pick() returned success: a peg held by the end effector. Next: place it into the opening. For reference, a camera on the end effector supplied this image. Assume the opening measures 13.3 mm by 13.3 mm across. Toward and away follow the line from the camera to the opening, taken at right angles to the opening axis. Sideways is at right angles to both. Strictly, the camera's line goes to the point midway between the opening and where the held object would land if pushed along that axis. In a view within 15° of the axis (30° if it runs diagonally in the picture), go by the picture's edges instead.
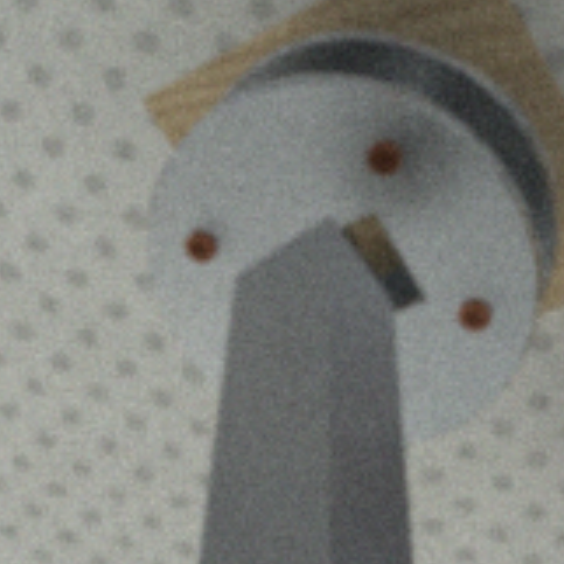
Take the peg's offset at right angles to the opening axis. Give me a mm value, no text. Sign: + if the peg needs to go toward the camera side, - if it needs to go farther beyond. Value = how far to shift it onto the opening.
-6
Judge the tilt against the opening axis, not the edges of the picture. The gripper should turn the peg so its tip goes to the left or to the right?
So the tip goes to the right.
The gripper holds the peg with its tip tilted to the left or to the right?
The tip is tilted to the left.
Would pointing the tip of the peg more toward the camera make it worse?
No
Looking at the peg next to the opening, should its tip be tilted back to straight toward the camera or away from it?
Its tip should be tilted back toward the camera.
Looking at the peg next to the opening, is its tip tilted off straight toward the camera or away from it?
Its tip is tilted off away from the camera.
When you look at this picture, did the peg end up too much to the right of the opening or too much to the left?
left
